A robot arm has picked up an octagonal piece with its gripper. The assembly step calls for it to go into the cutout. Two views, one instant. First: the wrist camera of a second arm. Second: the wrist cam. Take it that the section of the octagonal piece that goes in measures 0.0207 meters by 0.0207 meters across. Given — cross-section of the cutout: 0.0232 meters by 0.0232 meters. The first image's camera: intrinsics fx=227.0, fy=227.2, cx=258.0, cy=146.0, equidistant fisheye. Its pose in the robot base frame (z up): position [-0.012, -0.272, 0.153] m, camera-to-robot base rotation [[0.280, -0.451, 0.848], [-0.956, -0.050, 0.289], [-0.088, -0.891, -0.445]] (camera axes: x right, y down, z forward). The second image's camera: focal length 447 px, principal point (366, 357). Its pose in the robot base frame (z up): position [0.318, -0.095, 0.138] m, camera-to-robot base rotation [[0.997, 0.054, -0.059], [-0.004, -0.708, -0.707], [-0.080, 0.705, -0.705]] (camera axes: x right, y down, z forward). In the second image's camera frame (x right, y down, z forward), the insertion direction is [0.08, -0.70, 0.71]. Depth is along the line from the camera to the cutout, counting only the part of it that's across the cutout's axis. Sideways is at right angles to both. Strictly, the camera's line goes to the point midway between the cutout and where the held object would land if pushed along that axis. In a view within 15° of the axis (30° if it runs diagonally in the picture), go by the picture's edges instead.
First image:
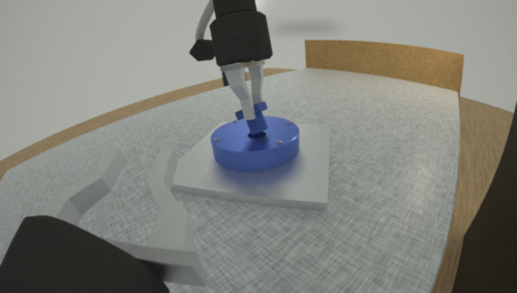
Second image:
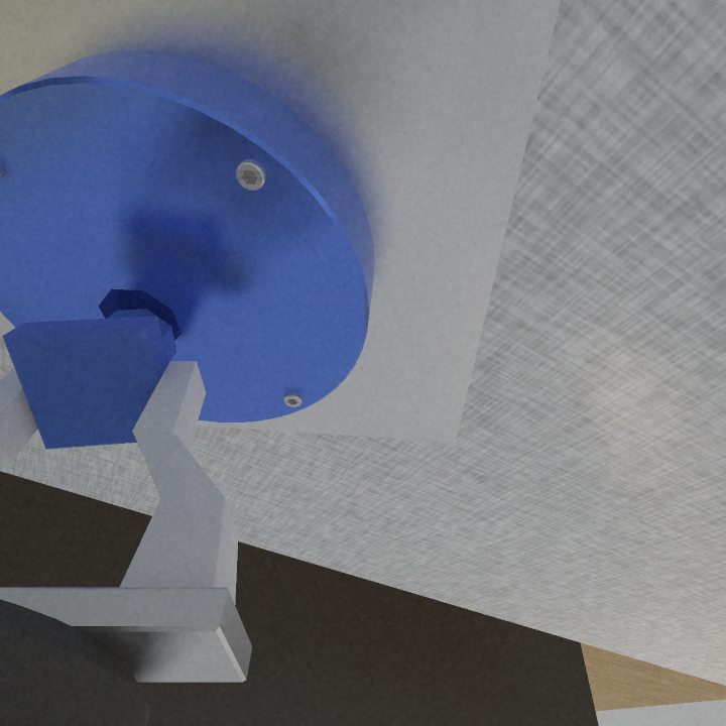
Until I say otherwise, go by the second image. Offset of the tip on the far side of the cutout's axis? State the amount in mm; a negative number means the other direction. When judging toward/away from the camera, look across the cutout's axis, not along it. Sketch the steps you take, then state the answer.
The second image: tip at (139, 341), cutout at (140, 320)
The first image: tip at (259, 131), cutout at (256, 134)
Let g be the gap along the axis, d the offset away from the second image's camera, and s the offset to the right in the second image
s ≈ 3.1 mm
In the second image it looks 5.8 mm out along the axis: 0.77 g + 0.64 d - 0.01 s = 5.8
In the first image it looks 3.8 mm out along the axis: 0.92 g - 0.34 d + 0.2 s = 3.8
Solving: g = 4.7 mm, d = 3.4 mm
=> +3.4
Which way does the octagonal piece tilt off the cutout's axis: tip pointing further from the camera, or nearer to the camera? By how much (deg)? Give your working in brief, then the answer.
If it were straight, the octagonal piece would be seen about 52° from end-on
It's seen about 30° from end-on
Its rear end leans 52 - 30 = 22° nearer to the camera, so its tip points further from the camera
=> 22° further
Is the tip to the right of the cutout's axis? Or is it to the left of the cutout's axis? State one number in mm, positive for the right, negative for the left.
+3.1
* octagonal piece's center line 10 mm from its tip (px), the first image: (256, 123)
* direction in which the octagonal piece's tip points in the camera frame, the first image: [0.36, 0.92, 0.15]
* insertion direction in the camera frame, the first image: [0.09, 0.89, 0.44]
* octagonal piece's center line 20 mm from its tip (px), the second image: (113, 369)
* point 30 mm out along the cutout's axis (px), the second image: (91, 393)
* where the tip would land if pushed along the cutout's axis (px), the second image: (146, 331)
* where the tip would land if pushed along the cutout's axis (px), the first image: (260, 134)
